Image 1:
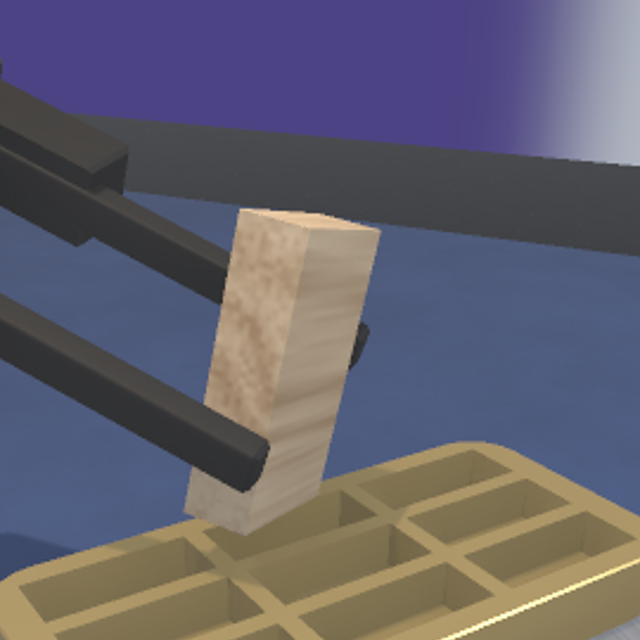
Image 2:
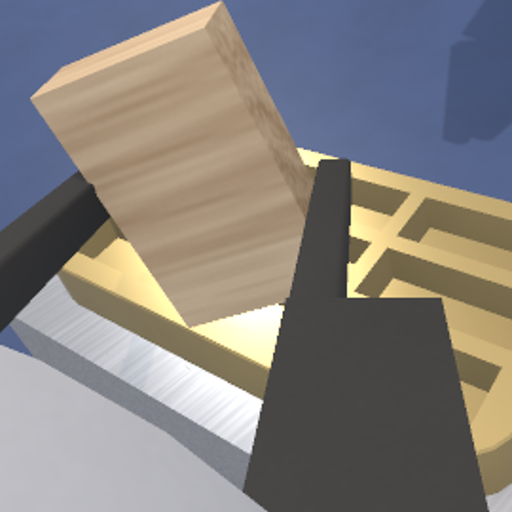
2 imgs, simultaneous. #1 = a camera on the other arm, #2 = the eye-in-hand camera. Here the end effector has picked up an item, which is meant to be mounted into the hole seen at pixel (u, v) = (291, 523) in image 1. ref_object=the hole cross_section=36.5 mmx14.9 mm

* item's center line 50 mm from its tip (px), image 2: (149, 88)
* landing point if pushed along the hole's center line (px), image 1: (255, 534)
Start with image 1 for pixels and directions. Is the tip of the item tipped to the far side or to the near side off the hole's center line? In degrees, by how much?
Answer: near side, 8°
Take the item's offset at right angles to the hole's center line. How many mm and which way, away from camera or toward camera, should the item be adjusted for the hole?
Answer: 5 mm away from the camera.
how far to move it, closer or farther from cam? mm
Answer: farther, 5 mm
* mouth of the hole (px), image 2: (245, 296)
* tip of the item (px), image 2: (267, 286)
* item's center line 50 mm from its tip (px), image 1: (306, 263)
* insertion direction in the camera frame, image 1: [-0.01, 0.85, 0.53]
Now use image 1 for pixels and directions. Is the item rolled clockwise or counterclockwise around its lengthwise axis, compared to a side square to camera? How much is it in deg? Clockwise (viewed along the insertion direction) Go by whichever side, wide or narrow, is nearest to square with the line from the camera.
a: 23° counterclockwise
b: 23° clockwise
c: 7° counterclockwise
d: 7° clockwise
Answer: b
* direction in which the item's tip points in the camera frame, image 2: [0.40, 0.79, 0.46]
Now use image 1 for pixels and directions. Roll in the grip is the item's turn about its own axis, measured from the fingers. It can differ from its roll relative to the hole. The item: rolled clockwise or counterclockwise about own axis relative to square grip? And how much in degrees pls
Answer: clockwise, 2°
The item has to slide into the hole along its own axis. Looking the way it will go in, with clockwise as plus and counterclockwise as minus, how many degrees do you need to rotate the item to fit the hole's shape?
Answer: +31°
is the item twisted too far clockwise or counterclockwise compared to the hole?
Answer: counterclockwise
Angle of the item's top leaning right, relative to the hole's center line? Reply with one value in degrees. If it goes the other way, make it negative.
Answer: 12
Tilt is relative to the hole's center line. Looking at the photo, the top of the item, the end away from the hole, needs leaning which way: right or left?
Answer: left
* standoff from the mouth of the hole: 7 mm
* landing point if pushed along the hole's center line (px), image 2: (275, 308)
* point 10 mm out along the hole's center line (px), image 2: (233, 265)
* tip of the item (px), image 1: (254, 503)
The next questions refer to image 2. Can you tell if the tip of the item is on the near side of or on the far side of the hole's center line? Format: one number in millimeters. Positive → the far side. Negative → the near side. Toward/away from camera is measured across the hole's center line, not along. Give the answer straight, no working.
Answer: -7
